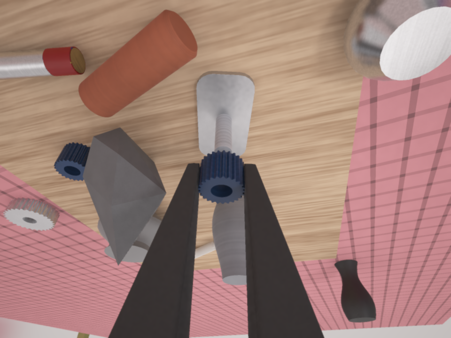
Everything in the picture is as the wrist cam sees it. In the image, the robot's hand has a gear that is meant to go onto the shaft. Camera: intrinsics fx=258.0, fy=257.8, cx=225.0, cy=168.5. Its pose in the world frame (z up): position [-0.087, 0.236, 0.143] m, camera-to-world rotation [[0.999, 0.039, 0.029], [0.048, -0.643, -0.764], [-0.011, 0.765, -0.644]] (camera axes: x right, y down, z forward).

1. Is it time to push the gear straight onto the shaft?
Yes. It's lined up and straight, so slide it straight on.

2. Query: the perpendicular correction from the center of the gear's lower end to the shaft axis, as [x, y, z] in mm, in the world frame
[0.3, -0.1, 0.0]

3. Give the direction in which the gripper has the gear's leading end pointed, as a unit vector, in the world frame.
[0.00, 0.00, -1.00]

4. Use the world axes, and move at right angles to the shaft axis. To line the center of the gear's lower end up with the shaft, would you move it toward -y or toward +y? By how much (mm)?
0 mm

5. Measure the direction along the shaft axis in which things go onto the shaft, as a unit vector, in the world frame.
[0.00, 0.00, -1.00]
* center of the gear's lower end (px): (222, 165)
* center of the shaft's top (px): (223, 152)
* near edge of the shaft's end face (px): (223, 146)
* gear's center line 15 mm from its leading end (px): (221, 186)
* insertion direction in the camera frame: [0.01, -0.76, 0.64]
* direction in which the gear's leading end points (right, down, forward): [0.01, -0.77, 0.64]
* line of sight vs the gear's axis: 49 degrees
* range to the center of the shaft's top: 15.7 cm
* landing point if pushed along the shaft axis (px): (222, 152)
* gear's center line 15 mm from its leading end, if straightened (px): (221, 186)
